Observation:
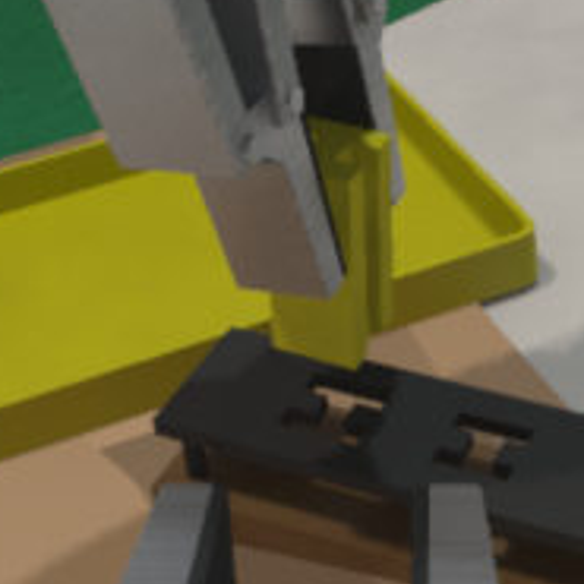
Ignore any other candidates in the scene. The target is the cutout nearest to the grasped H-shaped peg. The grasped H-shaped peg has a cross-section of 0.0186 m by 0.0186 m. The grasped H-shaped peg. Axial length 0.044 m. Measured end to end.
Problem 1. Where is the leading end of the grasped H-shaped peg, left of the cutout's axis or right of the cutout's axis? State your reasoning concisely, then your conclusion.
Tip at [334, 332], cutout at [335, 407]
Gap along the axis ≈ 20.3 mm
Pushed straight in, it lands at [340, 406]
Its miss has a component of 5.9 px right
Scale that way ≈ 4.57 px/mm
Offset = 5.9 / 4.57 = 1.3 mm
Answer: Right

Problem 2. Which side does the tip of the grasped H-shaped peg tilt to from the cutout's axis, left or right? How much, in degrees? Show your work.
Tip at [334, 332]
30 mm back along its center line: [328, 210]
If it were straight, that would be at [323, 210]
The difference has a component of 5.5 px right
At about 5.14 px/mm, that's 5.5 / 5.14 = 1.1 mm
Its rear end leans asin(1.1 / 30) = 2° that way, so its tip points left
Answer: Left, 2°

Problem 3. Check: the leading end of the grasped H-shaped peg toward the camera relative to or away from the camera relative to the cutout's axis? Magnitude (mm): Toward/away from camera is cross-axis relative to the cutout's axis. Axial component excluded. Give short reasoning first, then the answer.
Tip at [334, 332], cutout at [335, 407]
Gap along the axis ≈ 20.3 mm
Pushed straight in, it lands at [340, 406]
Its miss has a component of 0.1 px away from the camera
Scale that way ≈ 2.95 px/mm
Offset = 0.1 / 2.95 = 0.0 mm
Answer: 0.0 mm

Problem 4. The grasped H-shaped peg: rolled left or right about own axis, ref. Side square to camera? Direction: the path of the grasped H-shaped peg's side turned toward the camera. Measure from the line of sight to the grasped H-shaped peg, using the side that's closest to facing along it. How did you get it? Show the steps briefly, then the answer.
Across its tip, its midline runs from [294, 321] to [374, 343]
Square to the camera, that would run from [289, 334] to [378, 331]
So it's rolled about 27° left
Answer: Left

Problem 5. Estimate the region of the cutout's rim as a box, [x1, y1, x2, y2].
[281, 372, 388, 444]

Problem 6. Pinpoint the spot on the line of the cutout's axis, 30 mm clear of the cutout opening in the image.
[324, 295]

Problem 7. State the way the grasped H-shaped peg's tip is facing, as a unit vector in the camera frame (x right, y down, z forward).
[-0.01, 0.72, 0.69]

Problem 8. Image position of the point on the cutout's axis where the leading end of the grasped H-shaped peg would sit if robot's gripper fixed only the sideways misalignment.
[328, 333]

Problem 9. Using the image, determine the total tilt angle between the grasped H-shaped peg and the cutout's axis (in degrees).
2°
